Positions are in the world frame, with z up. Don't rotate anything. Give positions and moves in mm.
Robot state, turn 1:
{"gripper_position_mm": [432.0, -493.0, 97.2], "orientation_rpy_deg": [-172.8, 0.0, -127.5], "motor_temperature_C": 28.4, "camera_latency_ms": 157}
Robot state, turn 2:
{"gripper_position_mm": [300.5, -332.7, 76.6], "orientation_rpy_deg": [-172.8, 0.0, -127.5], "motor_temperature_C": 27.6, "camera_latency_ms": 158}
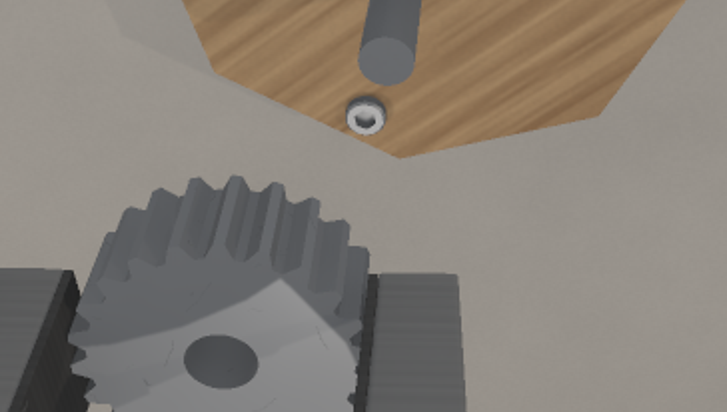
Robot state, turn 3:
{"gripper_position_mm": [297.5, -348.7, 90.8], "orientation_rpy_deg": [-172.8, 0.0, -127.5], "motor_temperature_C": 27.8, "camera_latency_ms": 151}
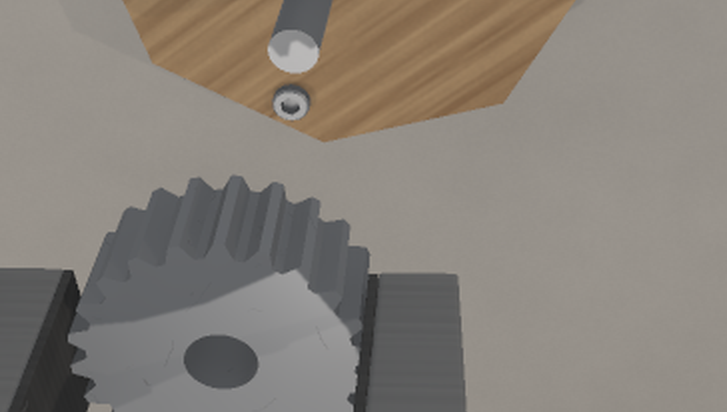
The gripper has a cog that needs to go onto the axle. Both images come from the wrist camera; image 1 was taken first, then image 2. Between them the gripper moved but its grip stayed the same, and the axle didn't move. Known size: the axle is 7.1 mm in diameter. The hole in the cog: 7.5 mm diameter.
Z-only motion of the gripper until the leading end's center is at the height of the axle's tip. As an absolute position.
[297.5, -348.7, 49.4]
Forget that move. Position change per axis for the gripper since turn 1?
[-134.5, 144.3, -6.4]
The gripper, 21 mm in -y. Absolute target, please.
[297.5, -369.7, 90.8]
